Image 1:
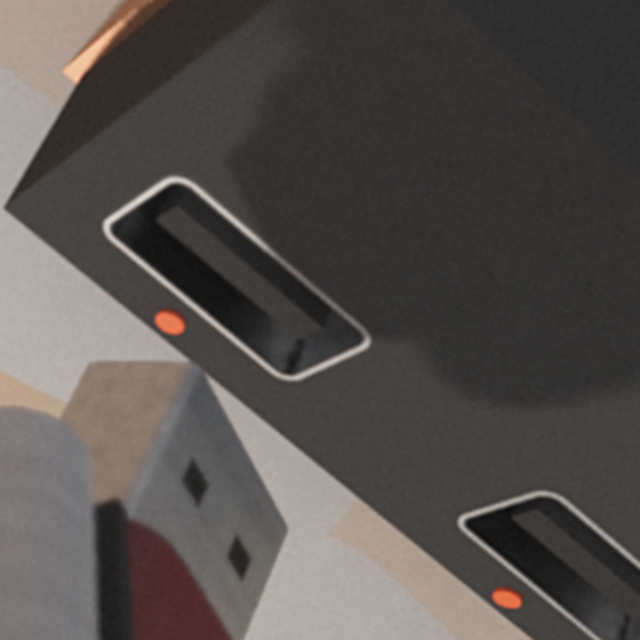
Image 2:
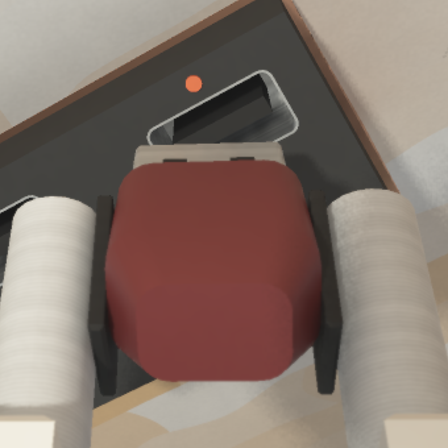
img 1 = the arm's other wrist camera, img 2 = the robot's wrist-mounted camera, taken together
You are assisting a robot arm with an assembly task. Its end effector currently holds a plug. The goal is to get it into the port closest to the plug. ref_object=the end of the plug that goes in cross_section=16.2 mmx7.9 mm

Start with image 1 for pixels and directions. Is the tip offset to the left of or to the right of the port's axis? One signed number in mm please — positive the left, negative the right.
-1.9
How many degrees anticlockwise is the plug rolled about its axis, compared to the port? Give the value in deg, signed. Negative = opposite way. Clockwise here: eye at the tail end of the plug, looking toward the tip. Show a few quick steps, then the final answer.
Across its tip, its midline runs from (136, 444) to (248, 449)
Matched to the port, that would run from (154, 463) to (231, 429)
So it's rolled about 28° clockwise
=> -28
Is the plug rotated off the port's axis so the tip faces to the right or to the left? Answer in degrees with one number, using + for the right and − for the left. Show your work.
Tip at (191, 447)
10 mm back along its center line: (131, 577)
If it were straight, that would be at (130, 577)
The difference has a component of 0.7 px to the right
At about 17.21 px/mm, that's 0.7 / 17.21 = 0.0 mm
Its tail end leans asin(0.0 / 10) = 0° that way
=> 0
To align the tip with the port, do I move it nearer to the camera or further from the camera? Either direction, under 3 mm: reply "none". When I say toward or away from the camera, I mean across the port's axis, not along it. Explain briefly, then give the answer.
Image 1: tip at (191, 447), port at (235, 283)
Image 2: tip at (208, 175), port at (222, 130)
Let g be the gap along the axis, d the offset away from image 1's camera, and s the offset to the right in image 1
s ≈ 1.9 mm
In image 1 it looks 10.2 mm out along the axis: 0.78 g + 0.62 d - 0.01 s = 10.2
In image 2 it looks 5.0 mm out along the axis: 0.33 g - 0.61 d + 0.72 s = 5.0
Solving: g = 12.5 mm, d = 0.8 mm
=> none
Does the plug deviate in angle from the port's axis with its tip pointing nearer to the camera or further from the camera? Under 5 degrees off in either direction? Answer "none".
none
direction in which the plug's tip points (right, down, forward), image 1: [0.42, -0.76, 0.50]
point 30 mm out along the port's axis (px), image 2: (230, 235)
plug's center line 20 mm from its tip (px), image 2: (211, 258)
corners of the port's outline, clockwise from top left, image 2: (146, 133), (265, 69), (299, 127), (180, 189)
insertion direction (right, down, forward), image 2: [0.07, -0.31, 0.95]
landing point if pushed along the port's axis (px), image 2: (207, 138)
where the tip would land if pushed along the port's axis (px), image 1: (258, 302)
